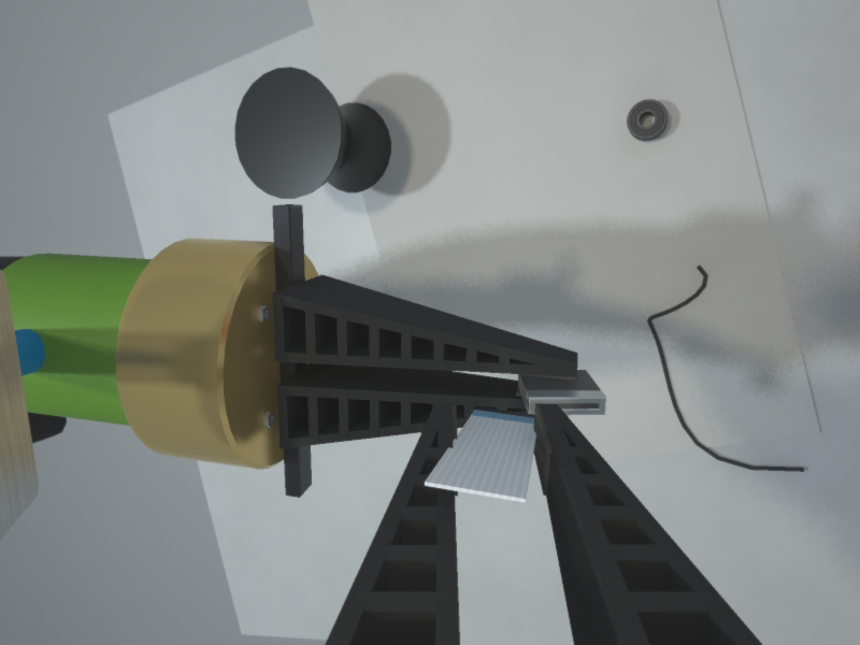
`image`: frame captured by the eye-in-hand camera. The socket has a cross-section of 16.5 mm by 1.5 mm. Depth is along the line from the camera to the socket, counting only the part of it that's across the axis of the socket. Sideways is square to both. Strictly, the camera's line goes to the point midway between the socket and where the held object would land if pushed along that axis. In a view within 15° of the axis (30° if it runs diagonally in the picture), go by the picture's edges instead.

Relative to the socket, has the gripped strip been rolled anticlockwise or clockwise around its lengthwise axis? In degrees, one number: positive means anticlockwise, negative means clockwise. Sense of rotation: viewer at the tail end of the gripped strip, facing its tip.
-5
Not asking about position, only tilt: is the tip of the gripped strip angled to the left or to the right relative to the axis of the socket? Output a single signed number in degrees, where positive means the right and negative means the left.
7
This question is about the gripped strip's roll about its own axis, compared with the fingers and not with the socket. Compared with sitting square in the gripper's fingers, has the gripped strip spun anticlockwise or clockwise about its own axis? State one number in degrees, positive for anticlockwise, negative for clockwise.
-6
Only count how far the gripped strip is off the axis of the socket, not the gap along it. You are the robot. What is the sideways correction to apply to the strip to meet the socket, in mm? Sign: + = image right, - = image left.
+14.7 mm
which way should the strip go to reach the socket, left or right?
right
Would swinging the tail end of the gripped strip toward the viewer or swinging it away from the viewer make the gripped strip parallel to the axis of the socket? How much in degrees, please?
14° away
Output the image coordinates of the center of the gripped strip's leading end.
[507, 412]
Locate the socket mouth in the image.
[567, 406]
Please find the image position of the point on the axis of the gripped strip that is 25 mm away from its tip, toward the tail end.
[497, 437]
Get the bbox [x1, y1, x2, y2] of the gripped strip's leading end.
[476, 406, 539, 419]
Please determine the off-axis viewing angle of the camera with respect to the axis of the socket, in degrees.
24
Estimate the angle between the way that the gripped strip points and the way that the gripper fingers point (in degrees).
25
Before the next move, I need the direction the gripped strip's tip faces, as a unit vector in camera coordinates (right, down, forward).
[0.22, -0.06, 0.97]
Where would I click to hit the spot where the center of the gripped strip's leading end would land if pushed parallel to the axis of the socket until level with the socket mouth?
[506, 407]
